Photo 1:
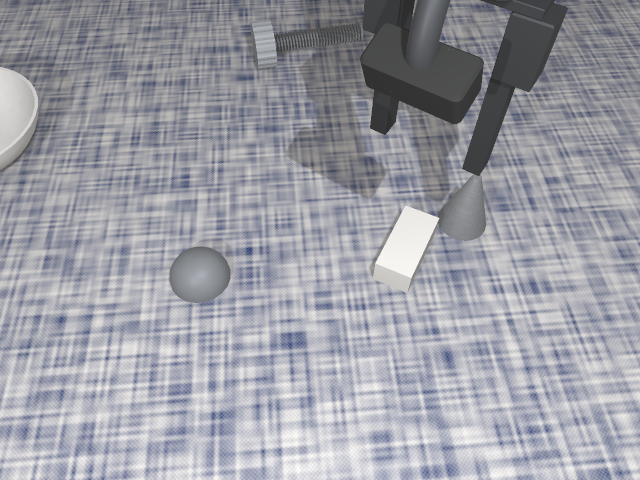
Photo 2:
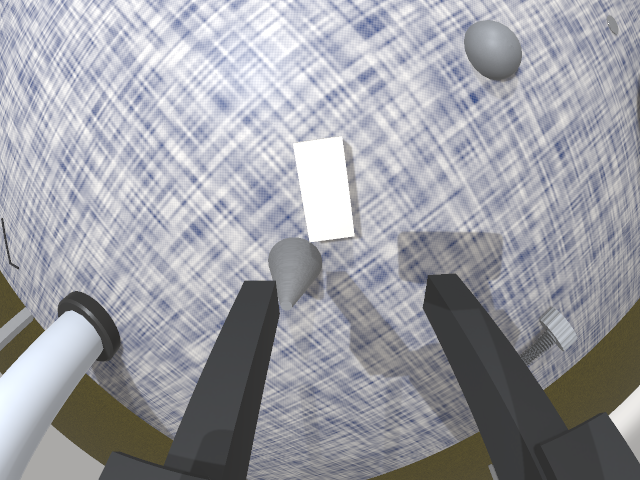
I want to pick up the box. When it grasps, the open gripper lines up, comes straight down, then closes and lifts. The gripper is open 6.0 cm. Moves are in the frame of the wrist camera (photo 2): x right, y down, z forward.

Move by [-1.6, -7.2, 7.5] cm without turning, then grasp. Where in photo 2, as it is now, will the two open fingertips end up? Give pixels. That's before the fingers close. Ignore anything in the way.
[272, 167] and [360, 164]

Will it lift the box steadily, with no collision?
Yes.

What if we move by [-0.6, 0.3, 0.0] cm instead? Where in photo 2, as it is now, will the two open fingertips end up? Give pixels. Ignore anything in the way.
[265, 301] and [410, 296]

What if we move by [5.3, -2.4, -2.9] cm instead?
[437, 236] and [566, 232]
